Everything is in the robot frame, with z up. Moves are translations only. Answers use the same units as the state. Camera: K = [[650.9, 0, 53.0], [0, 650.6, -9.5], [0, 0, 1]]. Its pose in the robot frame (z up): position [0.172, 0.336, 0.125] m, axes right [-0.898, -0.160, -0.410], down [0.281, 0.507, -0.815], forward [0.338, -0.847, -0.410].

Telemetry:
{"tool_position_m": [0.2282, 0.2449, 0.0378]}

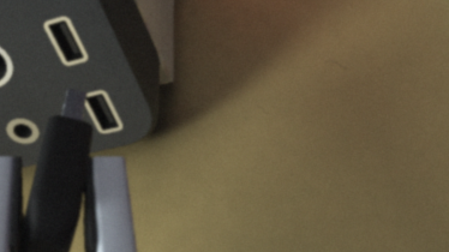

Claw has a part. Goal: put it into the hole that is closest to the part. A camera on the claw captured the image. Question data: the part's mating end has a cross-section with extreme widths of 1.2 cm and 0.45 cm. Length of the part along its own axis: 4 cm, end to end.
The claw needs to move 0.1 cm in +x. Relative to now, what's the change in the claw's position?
[0.0010, 0.0000, 0.0000]

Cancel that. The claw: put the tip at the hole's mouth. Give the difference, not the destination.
[0.0042, -0.0245, 0.0032]
